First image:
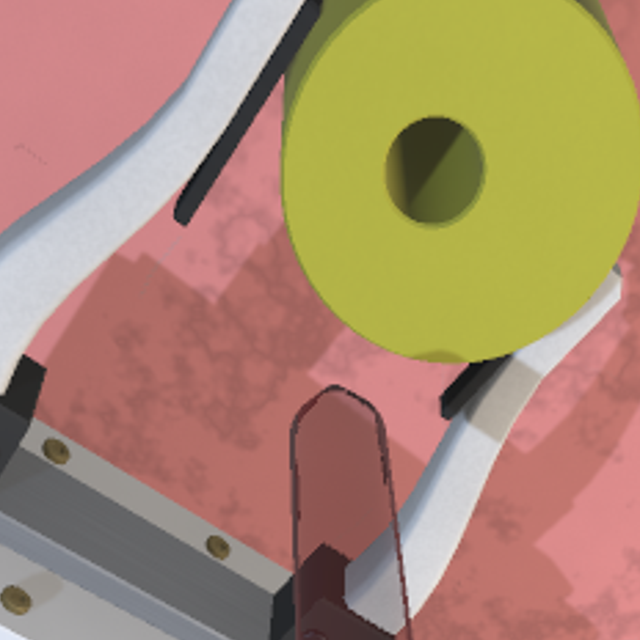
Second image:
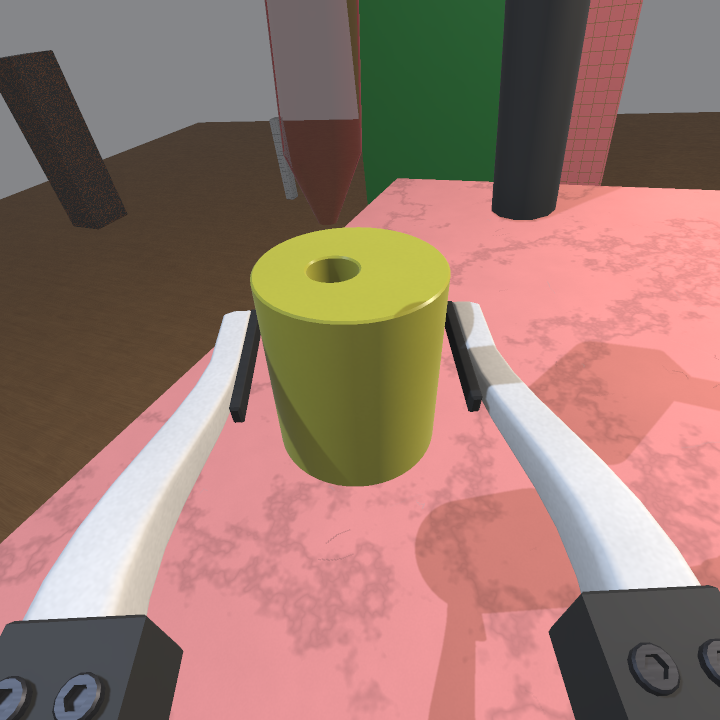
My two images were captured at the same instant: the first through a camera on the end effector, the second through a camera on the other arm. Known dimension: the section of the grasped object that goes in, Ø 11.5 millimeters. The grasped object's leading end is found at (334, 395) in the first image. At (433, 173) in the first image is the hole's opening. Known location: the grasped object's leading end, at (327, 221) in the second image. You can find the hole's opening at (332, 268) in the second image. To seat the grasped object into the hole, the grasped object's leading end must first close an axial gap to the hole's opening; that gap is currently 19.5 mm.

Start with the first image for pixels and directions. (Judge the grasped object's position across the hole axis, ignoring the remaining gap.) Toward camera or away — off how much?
17 mm away from the camera.
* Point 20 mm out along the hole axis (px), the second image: (325, 176)
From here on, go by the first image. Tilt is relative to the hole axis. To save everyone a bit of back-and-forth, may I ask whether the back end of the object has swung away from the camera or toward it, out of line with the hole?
Toward
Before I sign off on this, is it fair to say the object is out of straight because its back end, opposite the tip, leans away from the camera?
No
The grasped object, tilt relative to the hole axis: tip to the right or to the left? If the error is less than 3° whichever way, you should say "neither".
neither
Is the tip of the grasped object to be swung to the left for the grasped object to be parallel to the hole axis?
No
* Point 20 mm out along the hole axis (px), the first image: (443, 248)
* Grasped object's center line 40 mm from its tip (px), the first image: (349, 586)
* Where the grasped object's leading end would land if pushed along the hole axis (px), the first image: (333, 318)
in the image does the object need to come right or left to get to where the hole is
right
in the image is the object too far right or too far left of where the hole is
too far left
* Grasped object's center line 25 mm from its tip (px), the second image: (313, 24)
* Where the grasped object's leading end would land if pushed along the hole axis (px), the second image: (335, 323)
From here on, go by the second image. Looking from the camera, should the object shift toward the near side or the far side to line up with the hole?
Far side
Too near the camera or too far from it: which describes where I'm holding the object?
Too near the camera.
